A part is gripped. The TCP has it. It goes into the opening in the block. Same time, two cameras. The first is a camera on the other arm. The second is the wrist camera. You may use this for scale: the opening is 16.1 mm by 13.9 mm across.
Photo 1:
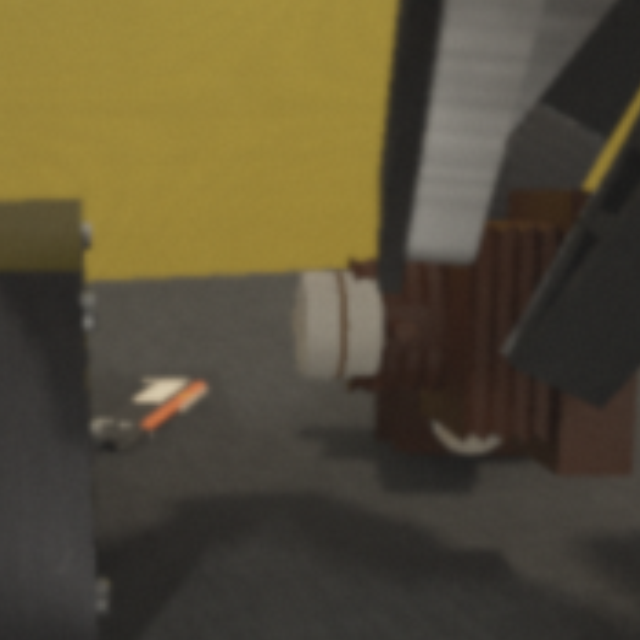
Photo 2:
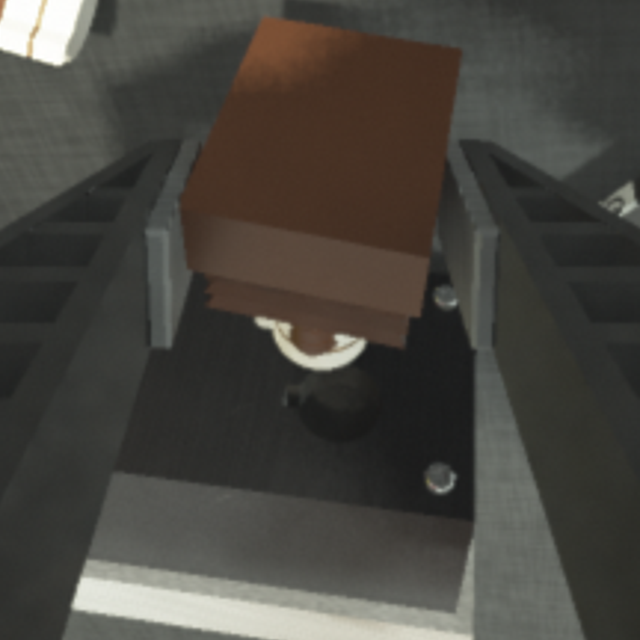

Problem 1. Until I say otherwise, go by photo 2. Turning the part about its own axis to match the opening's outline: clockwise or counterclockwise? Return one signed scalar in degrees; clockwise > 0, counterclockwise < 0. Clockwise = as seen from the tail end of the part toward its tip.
-5
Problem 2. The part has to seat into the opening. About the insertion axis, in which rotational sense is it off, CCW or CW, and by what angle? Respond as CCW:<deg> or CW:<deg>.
CW:5
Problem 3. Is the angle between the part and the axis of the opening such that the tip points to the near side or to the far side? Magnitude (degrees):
1° to the near side
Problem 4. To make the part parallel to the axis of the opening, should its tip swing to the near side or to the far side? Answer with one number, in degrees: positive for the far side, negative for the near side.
1
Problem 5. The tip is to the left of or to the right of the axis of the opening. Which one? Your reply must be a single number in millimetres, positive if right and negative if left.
-2.9
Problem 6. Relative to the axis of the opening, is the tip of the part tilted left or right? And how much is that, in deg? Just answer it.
2° left
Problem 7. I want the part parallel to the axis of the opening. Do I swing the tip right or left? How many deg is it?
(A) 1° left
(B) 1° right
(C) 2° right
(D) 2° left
C
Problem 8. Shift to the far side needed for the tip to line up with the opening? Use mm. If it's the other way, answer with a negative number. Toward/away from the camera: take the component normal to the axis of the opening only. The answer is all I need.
4.9
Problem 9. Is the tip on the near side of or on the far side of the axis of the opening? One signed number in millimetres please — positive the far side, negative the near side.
-4.9
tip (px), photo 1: (301, 325)
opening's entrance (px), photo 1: (87, 376)
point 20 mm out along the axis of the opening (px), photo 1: (248, 371)
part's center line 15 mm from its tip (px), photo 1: (416, 325)
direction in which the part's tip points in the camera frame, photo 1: [-0.99, 0.02, -0.15]
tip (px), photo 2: (320, 328)
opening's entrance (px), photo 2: (339, 401)
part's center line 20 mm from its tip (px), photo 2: (327, 235)
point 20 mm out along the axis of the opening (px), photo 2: (340, 329)
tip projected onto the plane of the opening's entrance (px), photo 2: (320, 429)
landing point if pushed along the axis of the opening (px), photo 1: (85, 331)
